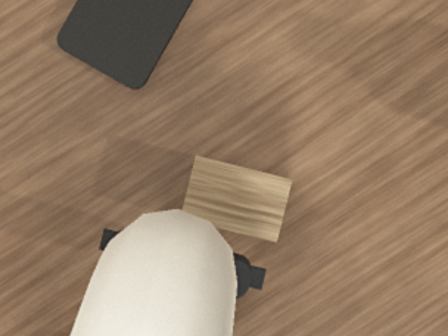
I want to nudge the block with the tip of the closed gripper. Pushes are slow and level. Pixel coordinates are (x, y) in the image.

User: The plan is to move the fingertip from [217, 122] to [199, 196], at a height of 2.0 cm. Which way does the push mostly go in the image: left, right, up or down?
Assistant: down

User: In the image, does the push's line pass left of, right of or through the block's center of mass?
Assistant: Left of it

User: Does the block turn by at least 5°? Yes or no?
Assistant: Yes
